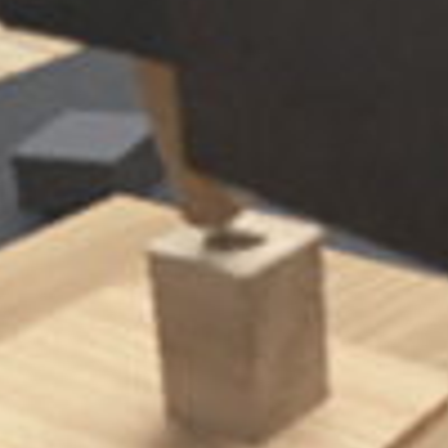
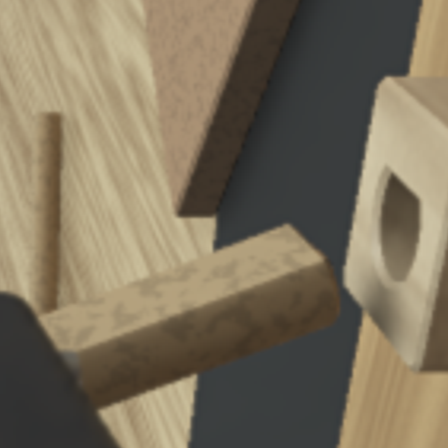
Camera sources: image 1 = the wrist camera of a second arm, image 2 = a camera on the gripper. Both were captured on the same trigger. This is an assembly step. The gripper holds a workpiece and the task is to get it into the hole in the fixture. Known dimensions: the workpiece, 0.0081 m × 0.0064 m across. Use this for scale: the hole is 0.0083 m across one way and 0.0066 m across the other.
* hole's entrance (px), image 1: (234, 237)
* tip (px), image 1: (214, 209)
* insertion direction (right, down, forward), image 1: [0.01, 0.88, 0.48]
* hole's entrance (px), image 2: (395, 221)
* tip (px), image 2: (317, 268)
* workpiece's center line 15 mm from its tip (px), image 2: (113, 343)
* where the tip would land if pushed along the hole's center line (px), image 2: (387, 268)
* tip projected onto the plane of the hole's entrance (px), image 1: (217, 246)

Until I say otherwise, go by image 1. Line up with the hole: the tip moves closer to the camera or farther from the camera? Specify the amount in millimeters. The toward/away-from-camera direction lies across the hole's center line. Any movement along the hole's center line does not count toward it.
farther, 3 mm

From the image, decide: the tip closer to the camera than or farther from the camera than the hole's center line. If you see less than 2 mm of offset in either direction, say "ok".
closer

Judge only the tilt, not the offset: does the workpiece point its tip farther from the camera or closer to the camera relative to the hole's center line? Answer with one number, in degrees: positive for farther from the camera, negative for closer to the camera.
18.6

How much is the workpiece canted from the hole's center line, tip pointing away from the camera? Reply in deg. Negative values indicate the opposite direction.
18.6

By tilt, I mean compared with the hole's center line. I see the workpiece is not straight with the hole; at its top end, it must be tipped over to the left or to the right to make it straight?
It must be tipped to the right.

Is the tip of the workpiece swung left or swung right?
It's swung right.
